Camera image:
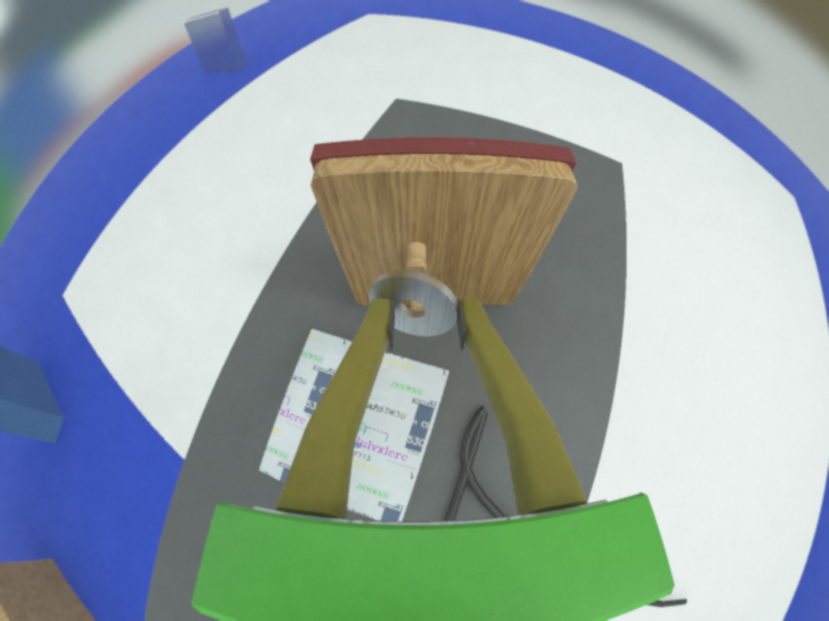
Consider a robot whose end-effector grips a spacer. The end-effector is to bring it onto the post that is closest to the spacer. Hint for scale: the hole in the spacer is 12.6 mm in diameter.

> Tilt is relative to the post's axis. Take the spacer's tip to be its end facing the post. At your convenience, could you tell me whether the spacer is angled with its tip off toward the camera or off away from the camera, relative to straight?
Away
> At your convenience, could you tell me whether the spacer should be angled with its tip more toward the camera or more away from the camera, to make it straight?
Toward
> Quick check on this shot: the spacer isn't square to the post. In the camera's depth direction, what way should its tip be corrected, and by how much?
Toward the camera, 15°
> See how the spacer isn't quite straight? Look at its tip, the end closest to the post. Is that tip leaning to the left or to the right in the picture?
Right
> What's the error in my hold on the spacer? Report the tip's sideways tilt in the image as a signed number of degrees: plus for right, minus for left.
15°
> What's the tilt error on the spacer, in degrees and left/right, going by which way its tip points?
15° right
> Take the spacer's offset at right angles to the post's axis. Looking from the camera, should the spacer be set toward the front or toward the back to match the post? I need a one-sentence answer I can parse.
It should be set toward the back.
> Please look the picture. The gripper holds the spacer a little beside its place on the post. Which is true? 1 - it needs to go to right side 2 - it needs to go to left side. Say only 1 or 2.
1
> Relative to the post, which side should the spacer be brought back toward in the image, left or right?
Right
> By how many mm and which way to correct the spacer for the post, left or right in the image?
1.1 mm right
